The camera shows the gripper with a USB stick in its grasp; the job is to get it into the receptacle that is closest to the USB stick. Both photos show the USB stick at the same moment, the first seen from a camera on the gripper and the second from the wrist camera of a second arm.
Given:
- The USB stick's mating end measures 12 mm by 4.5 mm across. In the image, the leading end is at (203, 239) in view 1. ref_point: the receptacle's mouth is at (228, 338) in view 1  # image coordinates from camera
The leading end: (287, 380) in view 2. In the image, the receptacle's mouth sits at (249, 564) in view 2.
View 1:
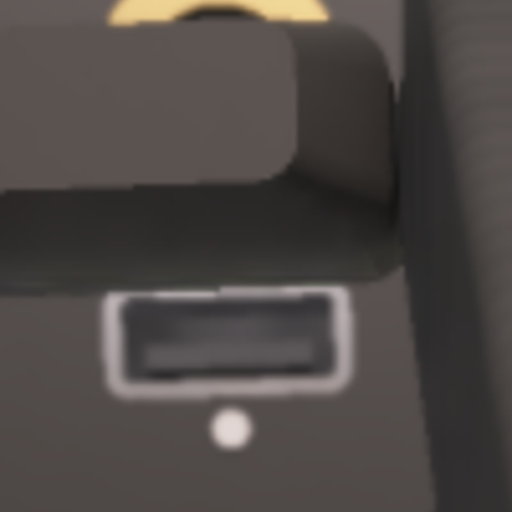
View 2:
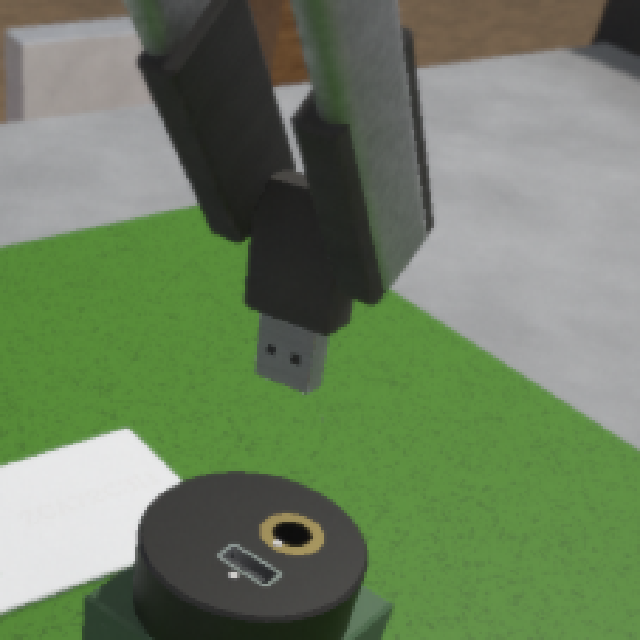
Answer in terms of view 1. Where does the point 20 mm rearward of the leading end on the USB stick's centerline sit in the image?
(137, 169)

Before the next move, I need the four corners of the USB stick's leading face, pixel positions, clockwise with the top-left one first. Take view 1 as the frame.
(61, 192), (341, 181), (345, 286), (64, 297)

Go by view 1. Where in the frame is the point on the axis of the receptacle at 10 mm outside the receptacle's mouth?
(224, 320)

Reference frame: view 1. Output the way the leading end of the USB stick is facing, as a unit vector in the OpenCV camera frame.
[0.01, 0.07, 1.00]

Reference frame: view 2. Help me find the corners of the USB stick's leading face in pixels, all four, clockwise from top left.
(253, 373), (268, 365), (322, 386), (307, 395)

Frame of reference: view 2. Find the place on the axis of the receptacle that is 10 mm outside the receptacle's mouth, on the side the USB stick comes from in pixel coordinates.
(256, 528)

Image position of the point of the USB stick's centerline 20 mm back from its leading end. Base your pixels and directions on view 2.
(301, 267)

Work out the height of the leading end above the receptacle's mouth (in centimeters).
4.40

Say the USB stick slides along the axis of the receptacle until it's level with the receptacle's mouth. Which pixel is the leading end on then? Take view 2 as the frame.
(248, 564)

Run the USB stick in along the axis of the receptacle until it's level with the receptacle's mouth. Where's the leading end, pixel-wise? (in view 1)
(225, 337)

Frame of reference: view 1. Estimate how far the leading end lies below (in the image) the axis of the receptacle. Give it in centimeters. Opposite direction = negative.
0.00

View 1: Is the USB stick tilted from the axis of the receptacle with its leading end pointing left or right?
Right

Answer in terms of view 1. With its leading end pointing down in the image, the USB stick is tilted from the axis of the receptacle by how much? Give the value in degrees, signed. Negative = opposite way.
0
